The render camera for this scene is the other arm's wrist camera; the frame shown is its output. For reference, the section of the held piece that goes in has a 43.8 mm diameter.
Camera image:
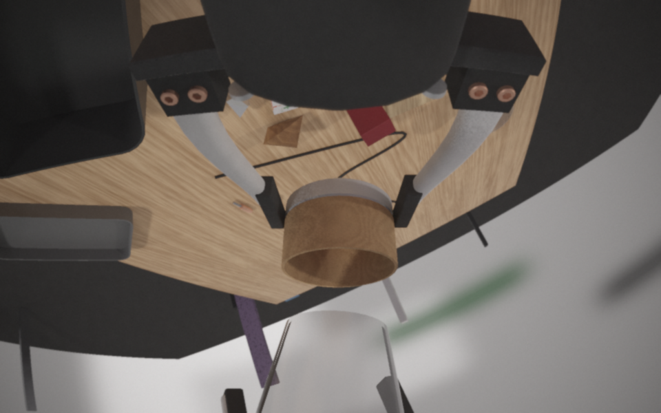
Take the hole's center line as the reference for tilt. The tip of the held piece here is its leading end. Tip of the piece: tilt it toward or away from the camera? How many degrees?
Toward, 9.9°

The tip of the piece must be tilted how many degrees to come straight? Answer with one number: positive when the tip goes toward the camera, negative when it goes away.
+9.9°

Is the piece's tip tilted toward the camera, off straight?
No.

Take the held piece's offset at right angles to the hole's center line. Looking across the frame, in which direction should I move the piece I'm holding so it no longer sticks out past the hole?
To the right.

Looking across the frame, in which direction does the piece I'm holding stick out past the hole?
To the left.

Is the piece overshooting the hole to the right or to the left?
left

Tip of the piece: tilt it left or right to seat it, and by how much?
Left by 3.3°

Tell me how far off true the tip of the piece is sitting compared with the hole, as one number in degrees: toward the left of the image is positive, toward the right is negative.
-3.3°

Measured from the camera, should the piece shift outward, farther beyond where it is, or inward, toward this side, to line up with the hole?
Inward
